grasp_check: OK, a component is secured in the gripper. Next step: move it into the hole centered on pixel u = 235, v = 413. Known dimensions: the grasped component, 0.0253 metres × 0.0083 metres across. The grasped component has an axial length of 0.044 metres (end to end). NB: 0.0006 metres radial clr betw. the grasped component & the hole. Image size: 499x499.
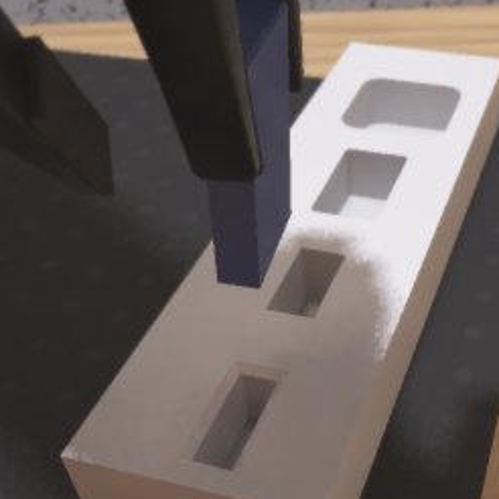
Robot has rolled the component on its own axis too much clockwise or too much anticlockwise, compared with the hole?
anticlockwise
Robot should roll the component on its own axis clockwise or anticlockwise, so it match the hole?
clockwise
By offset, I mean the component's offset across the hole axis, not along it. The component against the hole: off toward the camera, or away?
away
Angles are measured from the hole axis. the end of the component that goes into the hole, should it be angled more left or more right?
right
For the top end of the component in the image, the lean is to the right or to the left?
right
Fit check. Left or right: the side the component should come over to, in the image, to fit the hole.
Left
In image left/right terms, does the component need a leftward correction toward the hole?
Yes
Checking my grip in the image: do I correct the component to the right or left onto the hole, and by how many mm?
Left, 10.3 mm
